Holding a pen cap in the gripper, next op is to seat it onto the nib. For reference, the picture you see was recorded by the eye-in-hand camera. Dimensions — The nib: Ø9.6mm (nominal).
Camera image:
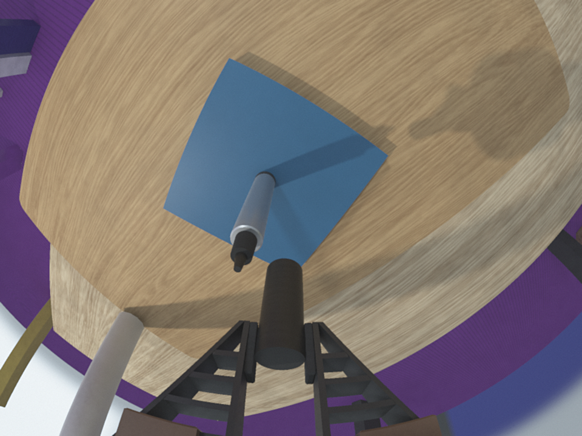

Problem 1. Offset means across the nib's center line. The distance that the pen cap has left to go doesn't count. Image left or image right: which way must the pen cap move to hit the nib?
Image left
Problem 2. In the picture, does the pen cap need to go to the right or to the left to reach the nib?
It needs to go to the left.
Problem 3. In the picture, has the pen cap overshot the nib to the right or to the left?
It has overshot to the right.
